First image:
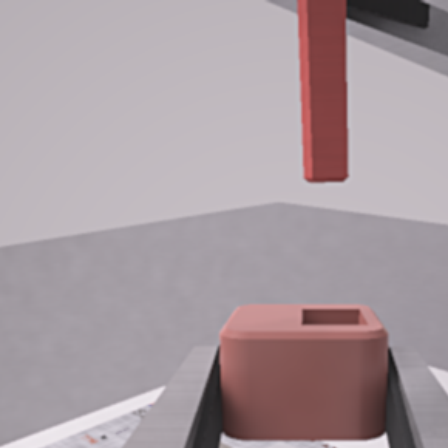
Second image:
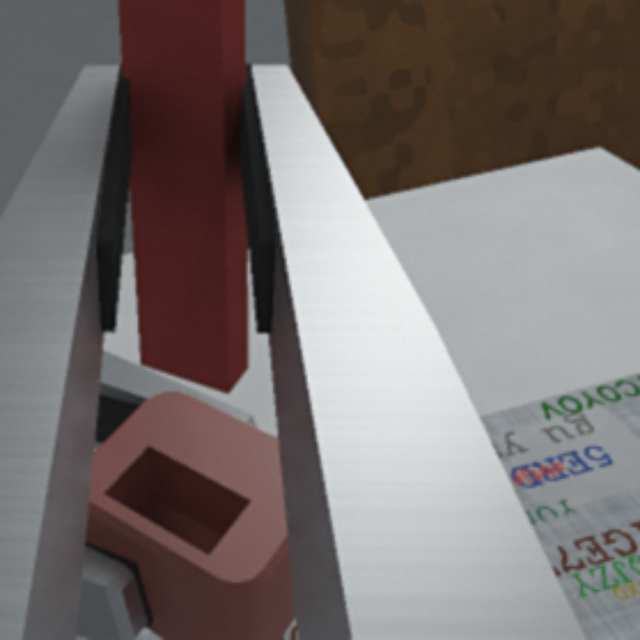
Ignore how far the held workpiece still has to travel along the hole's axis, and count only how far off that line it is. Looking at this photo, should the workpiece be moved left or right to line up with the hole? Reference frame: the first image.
It should be moved right.
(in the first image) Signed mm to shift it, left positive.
-1.8 mm
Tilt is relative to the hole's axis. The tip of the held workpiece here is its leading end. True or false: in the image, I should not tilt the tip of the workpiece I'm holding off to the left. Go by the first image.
False
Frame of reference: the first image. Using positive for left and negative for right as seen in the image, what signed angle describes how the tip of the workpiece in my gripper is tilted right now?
-2.0°
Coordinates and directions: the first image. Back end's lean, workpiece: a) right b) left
b
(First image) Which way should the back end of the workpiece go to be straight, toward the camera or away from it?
Away from the camera, by 2.9°.
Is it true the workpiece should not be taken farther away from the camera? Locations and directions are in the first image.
Yes
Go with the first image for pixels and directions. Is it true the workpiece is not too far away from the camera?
No
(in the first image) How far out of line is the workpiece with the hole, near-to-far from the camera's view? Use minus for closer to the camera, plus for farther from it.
+2.5 mm
